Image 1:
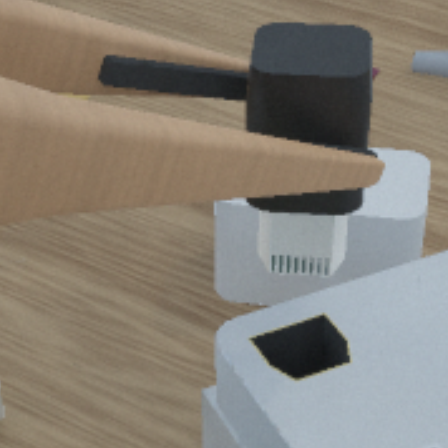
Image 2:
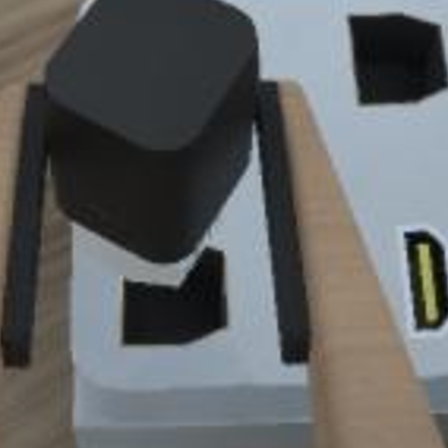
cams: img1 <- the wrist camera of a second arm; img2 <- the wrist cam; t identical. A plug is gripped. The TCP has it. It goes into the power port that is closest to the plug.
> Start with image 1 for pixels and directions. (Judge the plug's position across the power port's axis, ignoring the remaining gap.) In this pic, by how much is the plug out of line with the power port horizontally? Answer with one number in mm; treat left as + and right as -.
+1.4 mm
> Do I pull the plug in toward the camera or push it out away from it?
Pull it in toward the camera, 2.1 mm.
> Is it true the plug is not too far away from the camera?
No
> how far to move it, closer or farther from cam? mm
closer, 2.1 mm
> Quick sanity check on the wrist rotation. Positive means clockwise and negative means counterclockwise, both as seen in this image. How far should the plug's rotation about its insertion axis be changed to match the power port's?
-32°
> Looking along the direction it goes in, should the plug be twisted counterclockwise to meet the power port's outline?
Yes.
